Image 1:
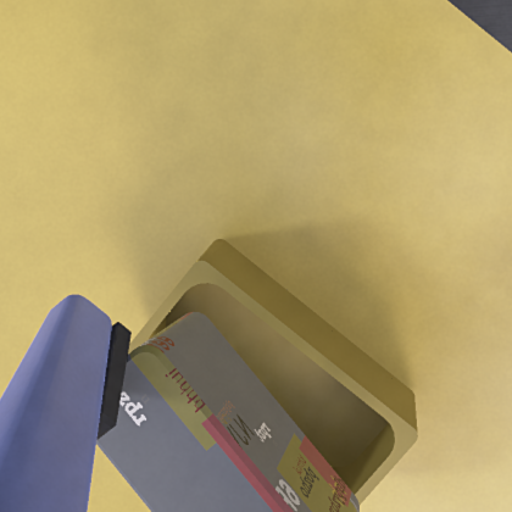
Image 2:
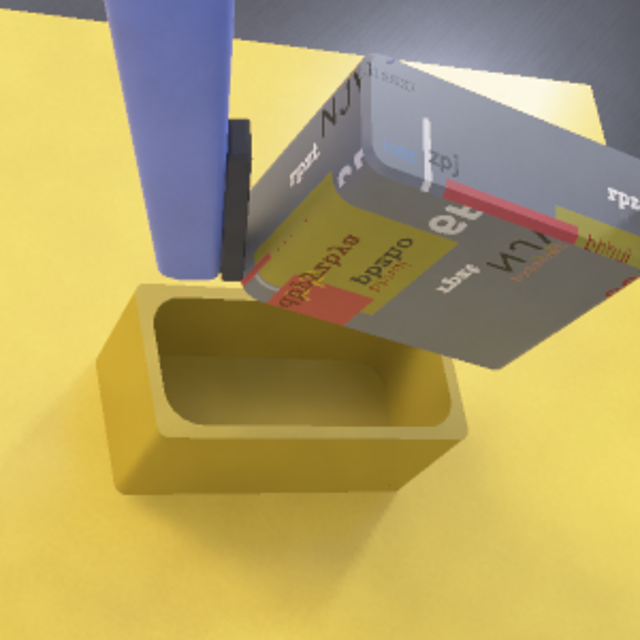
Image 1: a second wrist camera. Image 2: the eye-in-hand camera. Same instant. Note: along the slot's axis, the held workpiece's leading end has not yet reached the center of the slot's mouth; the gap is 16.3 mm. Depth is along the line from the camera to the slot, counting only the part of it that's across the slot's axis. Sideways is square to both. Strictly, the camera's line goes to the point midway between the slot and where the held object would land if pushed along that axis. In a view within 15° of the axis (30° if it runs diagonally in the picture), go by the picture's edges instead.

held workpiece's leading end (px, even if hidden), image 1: (246, 434)
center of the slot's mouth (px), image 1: (270, 395)
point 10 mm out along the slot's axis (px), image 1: (262, 418)
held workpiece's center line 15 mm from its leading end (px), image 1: (223, 469)
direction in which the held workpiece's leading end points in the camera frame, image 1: [0.13, -0.04, 0.99]
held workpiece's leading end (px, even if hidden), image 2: (376, 287)
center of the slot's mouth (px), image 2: (308, 363)
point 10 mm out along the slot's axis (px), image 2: (344, 323)
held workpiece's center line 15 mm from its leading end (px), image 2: (458, 216)
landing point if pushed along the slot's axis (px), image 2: (314, 356)
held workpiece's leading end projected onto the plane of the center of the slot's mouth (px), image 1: (260, 395)
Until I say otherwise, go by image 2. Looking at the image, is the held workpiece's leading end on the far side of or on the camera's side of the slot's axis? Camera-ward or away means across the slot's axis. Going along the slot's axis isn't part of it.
far side
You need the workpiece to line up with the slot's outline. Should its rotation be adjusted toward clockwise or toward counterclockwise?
It should be adjusted toward counterclockwise.
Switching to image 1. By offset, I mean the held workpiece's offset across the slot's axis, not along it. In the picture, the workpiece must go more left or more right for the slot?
More right
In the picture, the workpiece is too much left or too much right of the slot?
Too much left
